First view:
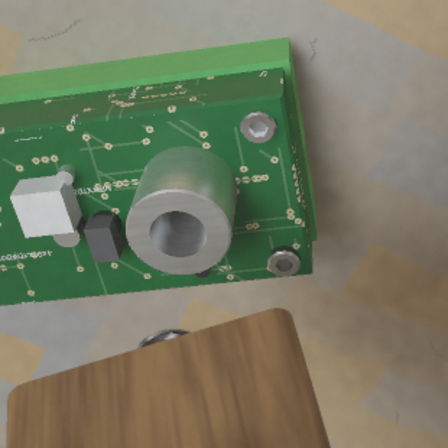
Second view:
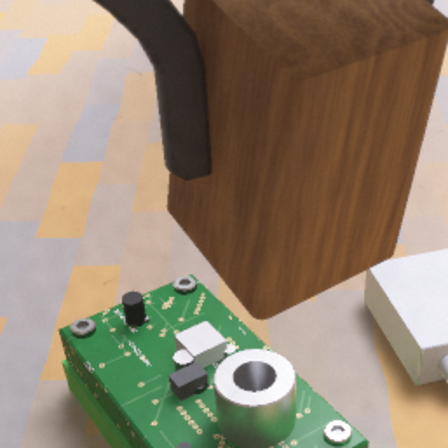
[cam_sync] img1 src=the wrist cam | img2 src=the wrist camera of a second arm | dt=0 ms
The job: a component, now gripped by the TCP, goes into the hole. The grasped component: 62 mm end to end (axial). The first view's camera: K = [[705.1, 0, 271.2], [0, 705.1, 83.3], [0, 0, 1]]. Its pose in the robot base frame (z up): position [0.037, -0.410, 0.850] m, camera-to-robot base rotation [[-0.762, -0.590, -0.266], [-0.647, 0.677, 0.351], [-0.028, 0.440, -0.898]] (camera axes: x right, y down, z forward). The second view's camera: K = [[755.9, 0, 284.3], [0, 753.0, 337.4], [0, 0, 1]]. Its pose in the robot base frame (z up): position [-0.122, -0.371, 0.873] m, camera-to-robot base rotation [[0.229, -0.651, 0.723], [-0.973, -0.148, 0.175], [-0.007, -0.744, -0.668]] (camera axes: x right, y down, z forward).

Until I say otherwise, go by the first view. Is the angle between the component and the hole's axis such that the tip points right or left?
Left

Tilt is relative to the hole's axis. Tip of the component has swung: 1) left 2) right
1

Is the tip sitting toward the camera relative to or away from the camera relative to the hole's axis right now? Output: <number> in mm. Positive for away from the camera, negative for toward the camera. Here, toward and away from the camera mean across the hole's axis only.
-4.4

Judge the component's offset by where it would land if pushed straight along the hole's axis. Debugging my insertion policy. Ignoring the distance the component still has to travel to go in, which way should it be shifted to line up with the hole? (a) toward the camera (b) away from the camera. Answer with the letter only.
b

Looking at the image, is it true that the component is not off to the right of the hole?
No

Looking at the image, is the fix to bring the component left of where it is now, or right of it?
The fix is to bring it left.

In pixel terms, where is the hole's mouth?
(178, 234)

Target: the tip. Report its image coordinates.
(168, 352)

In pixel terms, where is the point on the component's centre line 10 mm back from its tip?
(176, 411)

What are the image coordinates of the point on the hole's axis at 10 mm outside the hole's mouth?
(169, 271)

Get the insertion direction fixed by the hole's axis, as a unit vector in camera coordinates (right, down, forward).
[0.03, -0.44, 0.90]

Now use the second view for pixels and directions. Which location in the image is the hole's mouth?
(254, 376)

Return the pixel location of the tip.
(273, 274)

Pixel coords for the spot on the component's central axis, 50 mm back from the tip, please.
(307, 69)

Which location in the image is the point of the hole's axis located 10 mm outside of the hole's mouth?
(253, 345)

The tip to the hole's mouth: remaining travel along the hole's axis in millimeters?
31.1 mm

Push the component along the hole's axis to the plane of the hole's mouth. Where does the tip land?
(275, 379)

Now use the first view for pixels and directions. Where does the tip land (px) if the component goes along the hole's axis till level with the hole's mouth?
(195, 218)

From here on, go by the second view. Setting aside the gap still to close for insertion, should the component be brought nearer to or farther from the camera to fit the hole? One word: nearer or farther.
farther

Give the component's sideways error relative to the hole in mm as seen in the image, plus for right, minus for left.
+4.8 mm

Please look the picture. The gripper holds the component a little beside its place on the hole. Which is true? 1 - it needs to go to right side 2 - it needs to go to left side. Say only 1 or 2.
2

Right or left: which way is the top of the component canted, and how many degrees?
Right, 6.5 degrees
